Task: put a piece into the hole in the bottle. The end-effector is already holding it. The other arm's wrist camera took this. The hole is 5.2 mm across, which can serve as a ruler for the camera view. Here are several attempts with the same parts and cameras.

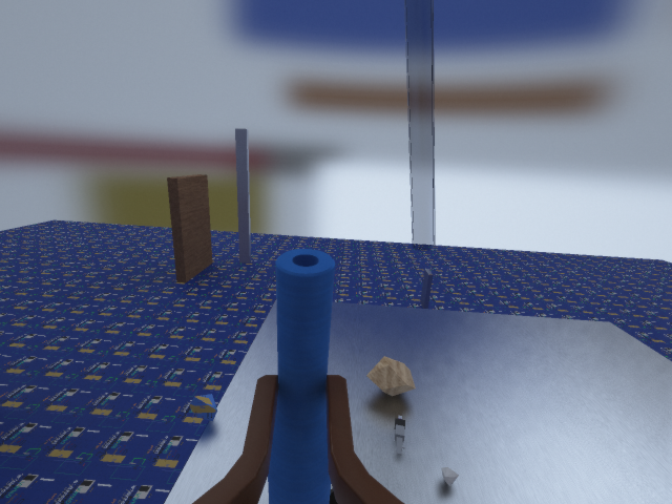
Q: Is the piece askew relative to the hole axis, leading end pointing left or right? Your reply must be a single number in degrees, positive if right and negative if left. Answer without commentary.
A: 11
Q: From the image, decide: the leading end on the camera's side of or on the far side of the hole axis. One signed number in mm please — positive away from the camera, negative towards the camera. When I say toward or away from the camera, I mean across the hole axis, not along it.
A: 7.0
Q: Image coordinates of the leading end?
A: (423, 246)

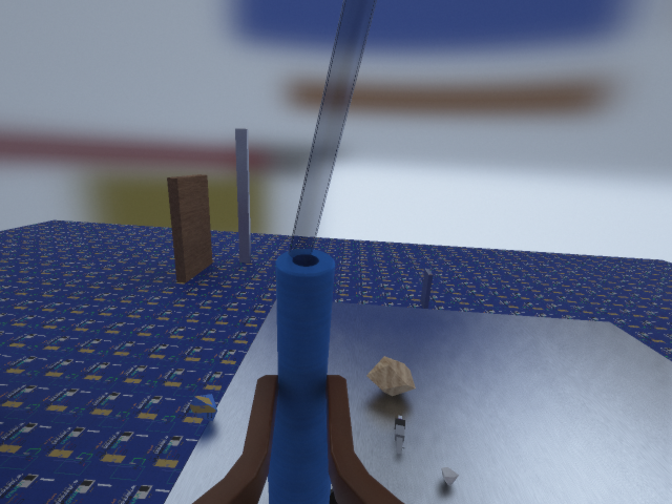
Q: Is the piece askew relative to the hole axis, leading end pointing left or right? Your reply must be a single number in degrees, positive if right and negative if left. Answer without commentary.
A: -11
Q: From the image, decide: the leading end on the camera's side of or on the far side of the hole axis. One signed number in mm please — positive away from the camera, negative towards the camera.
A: 1.2
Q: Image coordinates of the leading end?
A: (299, 254)

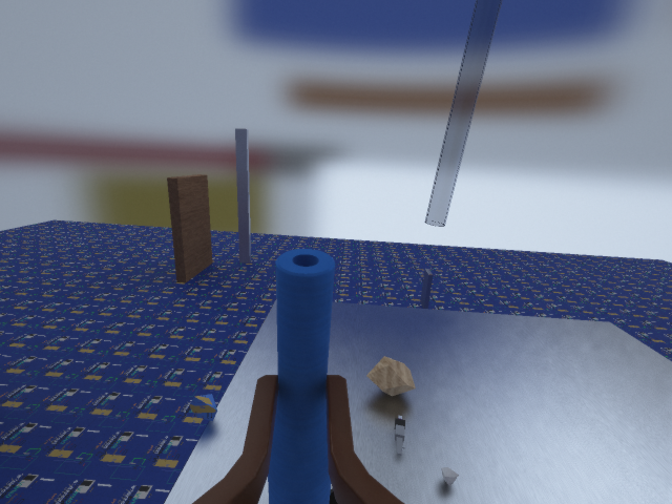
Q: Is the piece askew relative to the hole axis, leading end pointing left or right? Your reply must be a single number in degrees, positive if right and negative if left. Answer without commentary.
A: -3
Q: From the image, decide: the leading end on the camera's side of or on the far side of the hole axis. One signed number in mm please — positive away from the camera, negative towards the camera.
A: 17.9
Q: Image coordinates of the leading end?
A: (434, 223)

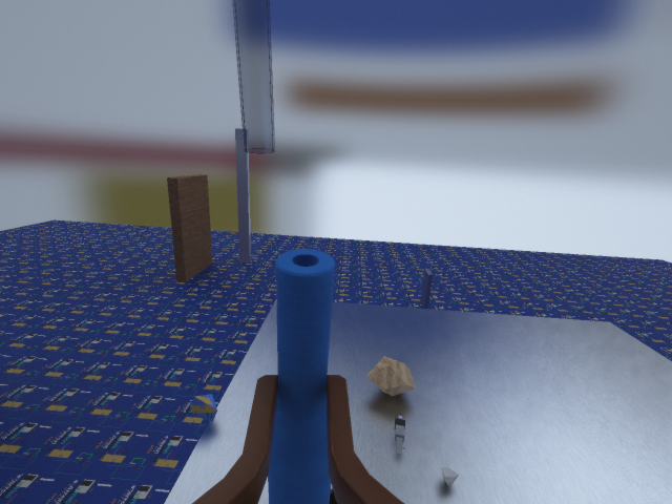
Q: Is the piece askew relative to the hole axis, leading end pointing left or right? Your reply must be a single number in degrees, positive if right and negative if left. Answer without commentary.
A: 1
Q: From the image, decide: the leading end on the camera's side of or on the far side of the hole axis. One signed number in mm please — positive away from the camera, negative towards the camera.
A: -4.5
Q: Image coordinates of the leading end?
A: (259, 151)

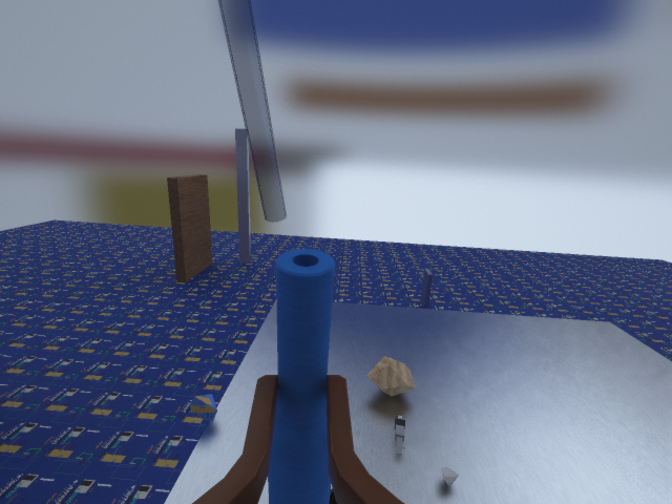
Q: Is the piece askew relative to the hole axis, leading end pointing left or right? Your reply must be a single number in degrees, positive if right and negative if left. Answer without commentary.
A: 8
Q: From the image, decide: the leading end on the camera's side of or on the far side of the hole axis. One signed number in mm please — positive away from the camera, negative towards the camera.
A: 7.8
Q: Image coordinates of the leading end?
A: (275, 216)

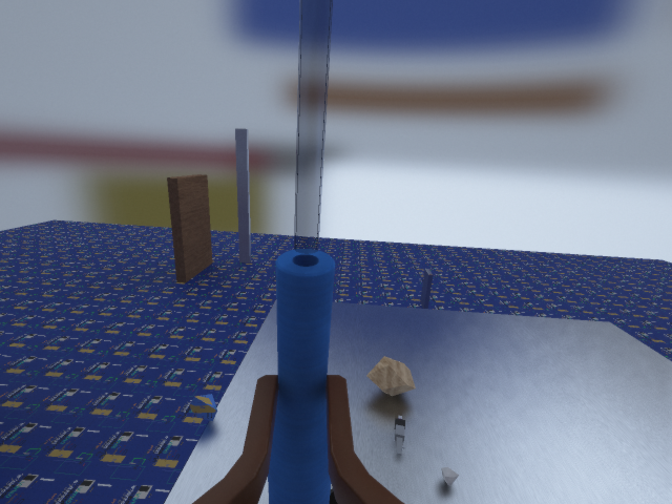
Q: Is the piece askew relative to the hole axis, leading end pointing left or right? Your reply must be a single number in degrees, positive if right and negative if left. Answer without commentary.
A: -1
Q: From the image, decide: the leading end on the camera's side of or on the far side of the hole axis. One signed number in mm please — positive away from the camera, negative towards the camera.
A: -1.4
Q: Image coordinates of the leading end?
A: (306, 248)

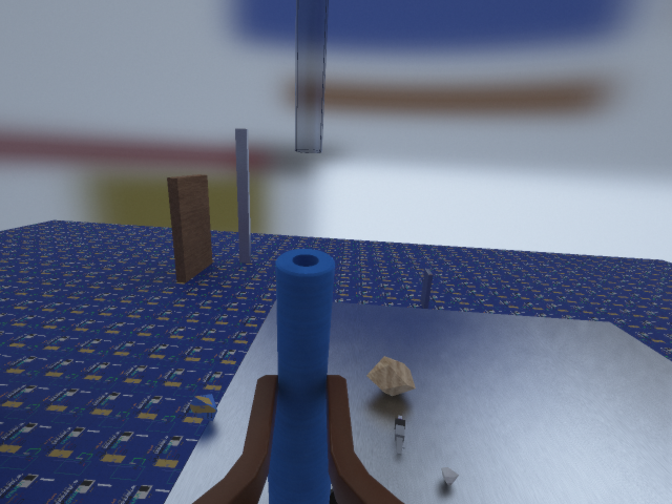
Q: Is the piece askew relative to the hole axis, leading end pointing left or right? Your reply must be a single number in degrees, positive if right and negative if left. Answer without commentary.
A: 0
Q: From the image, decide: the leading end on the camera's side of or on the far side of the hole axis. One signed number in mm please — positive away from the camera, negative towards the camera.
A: 0.0
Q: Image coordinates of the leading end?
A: (308, 151)

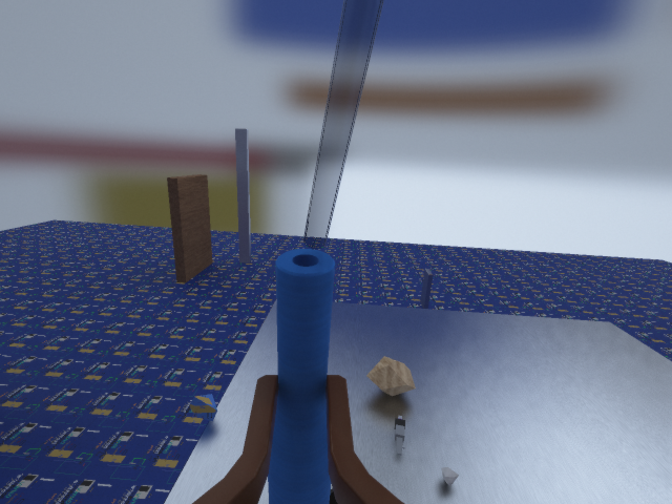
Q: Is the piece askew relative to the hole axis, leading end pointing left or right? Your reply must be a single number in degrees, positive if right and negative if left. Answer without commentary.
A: -7
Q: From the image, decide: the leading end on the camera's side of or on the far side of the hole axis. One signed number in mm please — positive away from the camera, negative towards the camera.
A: 2.7
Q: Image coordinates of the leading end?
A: (314, 241)
